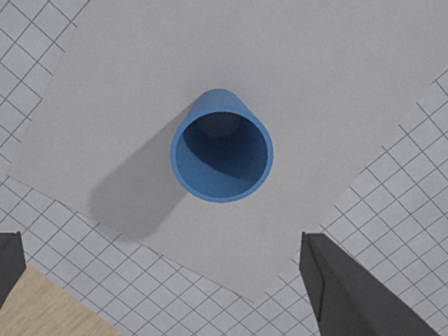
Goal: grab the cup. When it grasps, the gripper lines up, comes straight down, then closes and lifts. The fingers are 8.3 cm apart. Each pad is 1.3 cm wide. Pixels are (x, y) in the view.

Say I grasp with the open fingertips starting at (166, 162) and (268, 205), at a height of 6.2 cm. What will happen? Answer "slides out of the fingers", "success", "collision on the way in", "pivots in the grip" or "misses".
slides out of the fingers
